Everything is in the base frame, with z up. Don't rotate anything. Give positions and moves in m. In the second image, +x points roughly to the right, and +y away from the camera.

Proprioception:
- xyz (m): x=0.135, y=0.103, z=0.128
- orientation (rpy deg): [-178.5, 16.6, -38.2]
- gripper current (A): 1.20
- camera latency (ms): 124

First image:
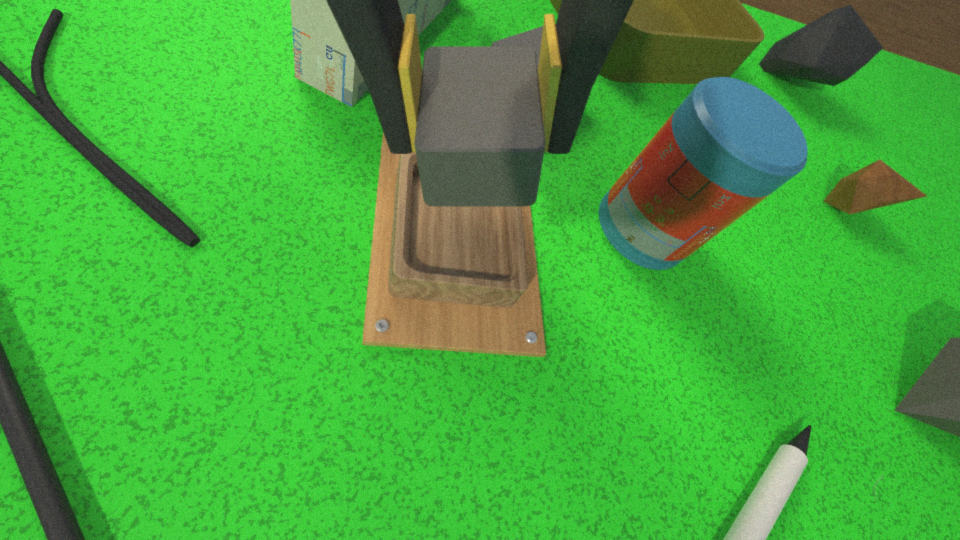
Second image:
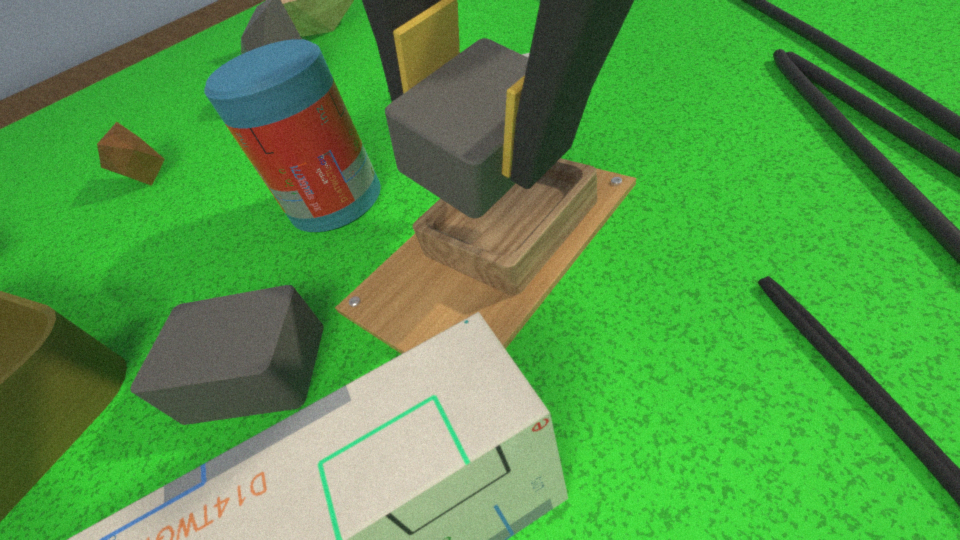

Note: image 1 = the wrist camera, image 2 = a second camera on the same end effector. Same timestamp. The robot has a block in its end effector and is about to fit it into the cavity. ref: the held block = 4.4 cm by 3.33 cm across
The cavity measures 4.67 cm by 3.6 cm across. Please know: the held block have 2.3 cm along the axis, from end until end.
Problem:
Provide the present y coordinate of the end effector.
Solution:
0.103

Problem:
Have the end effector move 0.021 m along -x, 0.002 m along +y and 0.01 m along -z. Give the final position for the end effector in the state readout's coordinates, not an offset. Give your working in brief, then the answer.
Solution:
Now at x=0.135, y=0.103, z=0.128
Move by x=-0.021, y=0.002, z=-0.010
x: 0.135 - 0.021 = 0.114
y: 0.103 + 0.002 = 0.105
z: 0.128 - 0.010 = 0.118
Final answer: x=0.114, y=0.105, z=0.118

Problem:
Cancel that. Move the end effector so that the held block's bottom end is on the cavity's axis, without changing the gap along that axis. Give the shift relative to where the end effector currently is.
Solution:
x=0.004, y=0.006, z=0.000

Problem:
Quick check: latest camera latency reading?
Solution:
124 ms
